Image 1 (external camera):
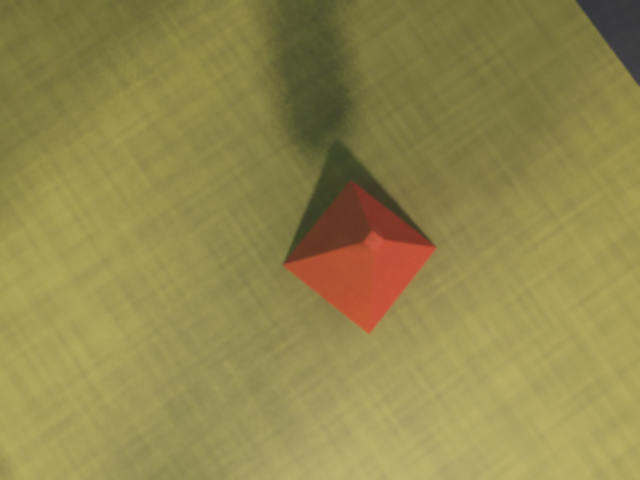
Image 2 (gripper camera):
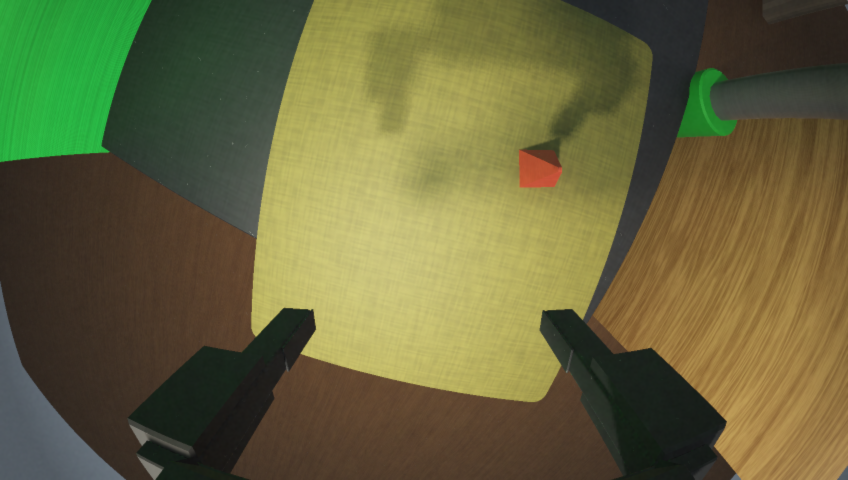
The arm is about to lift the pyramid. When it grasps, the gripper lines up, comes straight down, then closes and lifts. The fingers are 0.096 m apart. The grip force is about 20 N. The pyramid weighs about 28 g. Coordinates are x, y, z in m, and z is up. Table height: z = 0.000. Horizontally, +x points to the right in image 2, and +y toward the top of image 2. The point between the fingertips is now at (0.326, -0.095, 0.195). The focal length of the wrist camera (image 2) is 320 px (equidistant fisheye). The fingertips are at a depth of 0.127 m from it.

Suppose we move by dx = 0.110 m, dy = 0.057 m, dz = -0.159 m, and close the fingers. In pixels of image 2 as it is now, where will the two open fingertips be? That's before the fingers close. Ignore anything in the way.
(499, 174) and (595, 179)

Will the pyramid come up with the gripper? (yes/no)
yes

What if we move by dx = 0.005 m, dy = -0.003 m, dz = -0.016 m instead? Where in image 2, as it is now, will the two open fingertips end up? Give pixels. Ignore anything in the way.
(336, 311) and (540, 311)

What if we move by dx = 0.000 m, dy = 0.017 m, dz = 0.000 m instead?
(310, 281) and (545, 282)

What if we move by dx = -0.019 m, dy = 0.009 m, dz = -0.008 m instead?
(280, 290) and (496, 294)

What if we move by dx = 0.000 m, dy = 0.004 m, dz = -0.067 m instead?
(349, 264) and (506, 264)

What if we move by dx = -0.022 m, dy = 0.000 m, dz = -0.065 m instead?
(316, 270) and (471, 272)

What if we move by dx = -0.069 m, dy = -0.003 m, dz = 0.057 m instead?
(118, 369) and (349, 427)

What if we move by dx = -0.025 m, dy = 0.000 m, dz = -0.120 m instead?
(335, 248) and (458, 248)

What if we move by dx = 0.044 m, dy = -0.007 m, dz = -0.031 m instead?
(419, 306) and (593, 301)
